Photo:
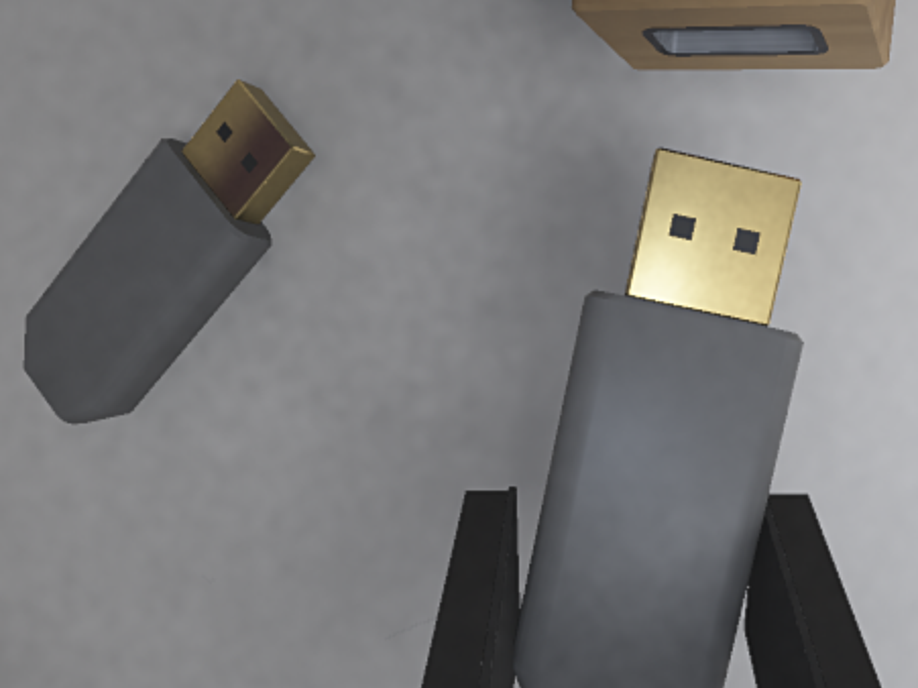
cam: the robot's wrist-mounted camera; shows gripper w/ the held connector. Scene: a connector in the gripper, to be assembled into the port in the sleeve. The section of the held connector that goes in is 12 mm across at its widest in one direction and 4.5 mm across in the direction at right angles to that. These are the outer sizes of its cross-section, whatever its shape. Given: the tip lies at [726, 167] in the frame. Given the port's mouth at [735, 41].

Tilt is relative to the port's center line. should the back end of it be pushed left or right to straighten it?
right
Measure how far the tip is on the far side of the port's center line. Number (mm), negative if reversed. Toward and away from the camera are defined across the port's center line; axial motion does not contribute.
0.1
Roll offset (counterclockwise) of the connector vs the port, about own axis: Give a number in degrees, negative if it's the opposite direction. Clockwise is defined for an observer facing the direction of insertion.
-22
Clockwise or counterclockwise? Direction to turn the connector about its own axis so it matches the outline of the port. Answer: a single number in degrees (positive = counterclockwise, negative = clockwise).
22
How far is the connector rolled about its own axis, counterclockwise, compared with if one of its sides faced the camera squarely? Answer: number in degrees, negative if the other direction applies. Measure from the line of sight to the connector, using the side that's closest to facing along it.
-5
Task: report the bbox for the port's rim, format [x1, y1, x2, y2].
[649, 28, 819, 52]
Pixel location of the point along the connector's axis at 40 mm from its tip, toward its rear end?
[624, 633]
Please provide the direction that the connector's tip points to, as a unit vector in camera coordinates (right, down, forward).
[0.21, -0.97, -0.12]
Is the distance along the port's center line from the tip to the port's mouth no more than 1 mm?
No
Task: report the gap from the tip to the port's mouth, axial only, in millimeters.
9.9 mm
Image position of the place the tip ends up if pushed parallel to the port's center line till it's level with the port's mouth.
[739, 41]
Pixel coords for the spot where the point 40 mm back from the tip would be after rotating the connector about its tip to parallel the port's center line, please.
[678, 645]
